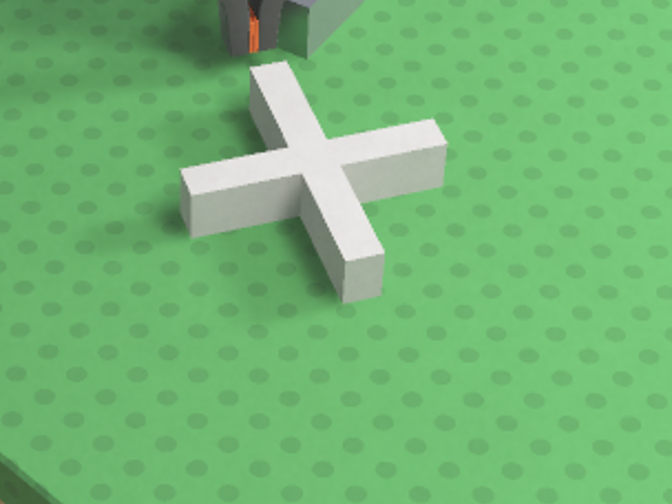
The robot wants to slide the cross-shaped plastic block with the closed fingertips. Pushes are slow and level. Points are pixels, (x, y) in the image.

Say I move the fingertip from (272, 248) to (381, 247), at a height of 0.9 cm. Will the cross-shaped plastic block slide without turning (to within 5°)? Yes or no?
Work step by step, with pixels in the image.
In the image, it goes mostly right.
The center of mass is at (313, 178). Projected to the push's height, it's at (313, 183).
The push's line passes below the center of mass.
Pushing right, below the center of mass, turns it counterclockwise.
Answer: No
